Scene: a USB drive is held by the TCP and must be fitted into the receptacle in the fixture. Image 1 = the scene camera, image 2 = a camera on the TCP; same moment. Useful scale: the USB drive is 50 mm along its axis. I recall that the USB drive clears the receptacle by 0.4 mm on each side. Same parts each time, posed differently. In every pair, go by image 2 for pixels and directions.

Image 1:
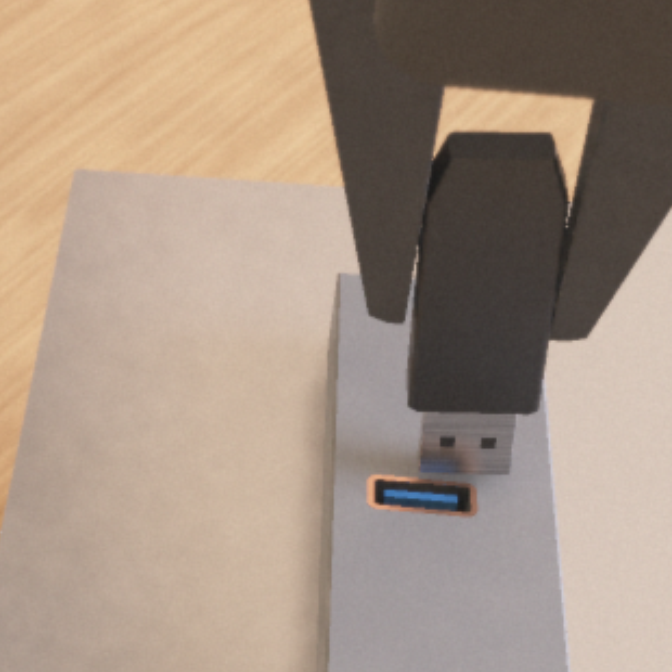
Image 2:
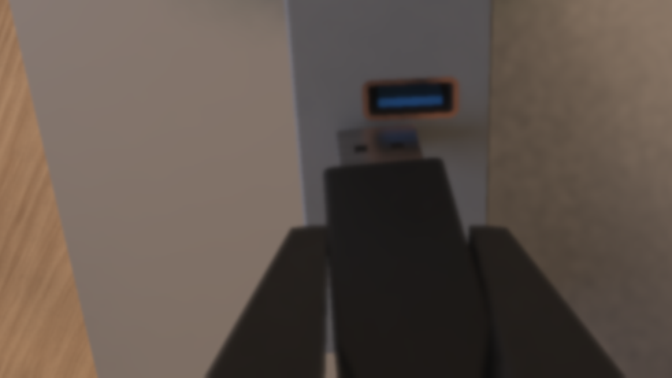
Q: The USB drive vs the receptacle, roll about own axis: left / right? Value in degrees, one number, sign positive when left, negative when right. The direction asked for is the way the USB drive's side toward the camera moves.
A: 1

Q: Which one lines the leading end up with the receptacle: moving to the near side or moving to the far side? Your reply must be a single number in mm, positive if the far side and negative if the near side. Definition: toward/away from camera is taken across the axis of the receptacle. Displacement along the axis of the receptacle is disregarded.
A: -5.8

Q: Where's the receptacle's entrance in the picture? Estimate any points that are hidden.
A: [410, 98]

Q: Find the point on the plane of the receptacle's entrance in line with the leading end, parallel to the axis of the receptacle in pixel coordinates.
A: [376, 135]

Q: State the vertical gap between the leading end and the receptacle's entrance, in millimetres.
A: 1.0

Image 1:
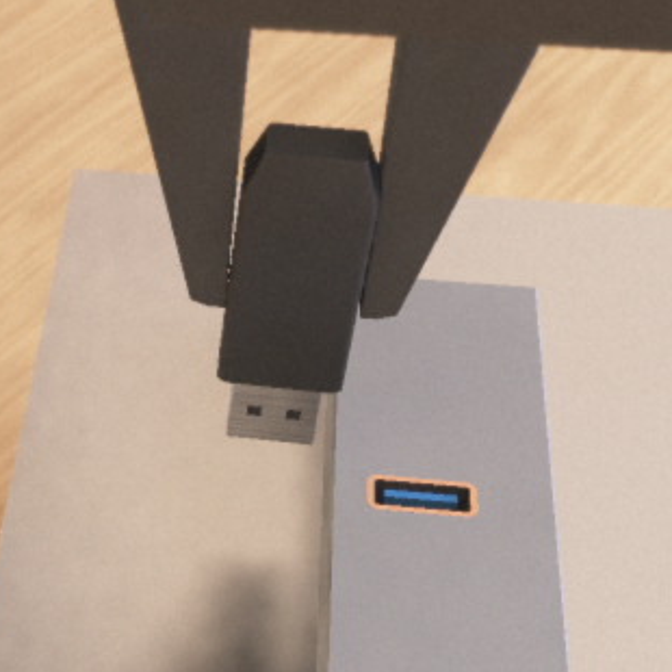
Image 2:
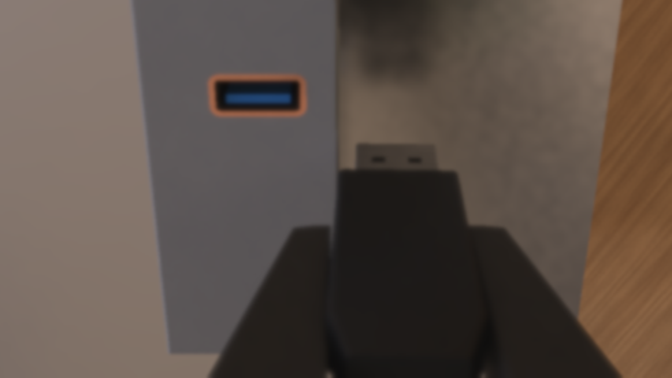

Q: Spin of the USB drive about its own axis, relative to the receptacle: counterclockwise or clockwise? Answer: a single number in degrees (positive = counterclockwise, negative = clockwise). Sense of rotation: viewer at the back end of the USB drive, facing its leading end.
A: 0

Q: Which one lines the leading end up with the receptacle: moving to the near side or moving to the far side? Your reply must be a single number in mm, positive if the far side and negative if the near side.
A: -9.2

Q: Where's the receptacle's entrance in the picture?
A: [257, 95]

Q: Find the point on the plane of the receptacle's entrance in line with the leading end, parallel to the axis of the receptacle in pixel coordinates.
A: [395, 153]

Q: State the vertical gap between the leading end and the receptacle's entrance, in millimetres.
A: 0.9

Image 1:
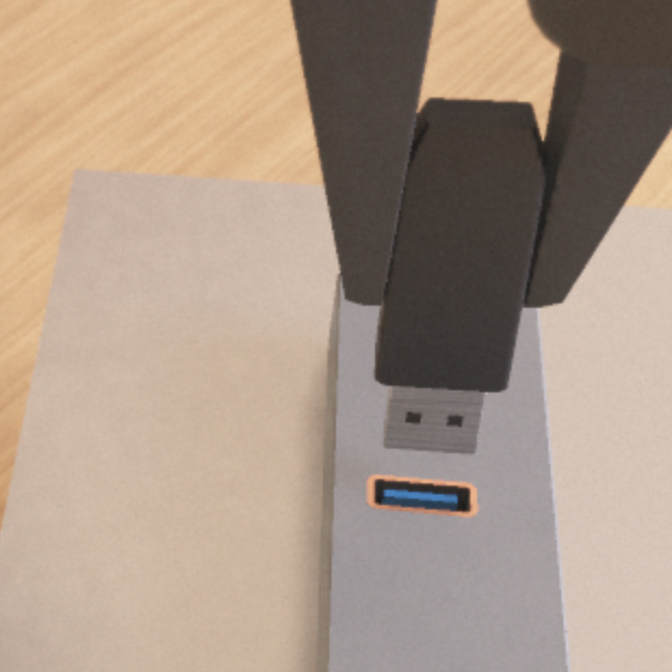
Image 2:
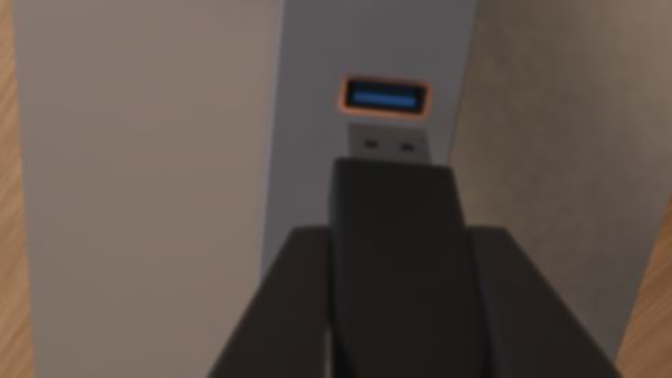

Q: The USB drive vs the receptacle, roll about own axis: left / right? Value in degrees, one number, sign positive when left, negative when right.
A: 0

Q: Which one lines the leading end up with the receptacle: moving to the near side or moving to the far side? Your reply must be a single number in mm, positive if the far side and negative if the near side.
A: -3.0

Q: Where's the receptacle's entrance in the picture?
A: [385, 97]

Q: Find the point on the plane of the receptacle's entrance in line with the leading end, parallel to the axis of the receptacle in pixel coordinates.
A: [382, 113]

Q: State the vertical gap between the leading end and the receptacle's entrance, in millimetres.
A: 6.9
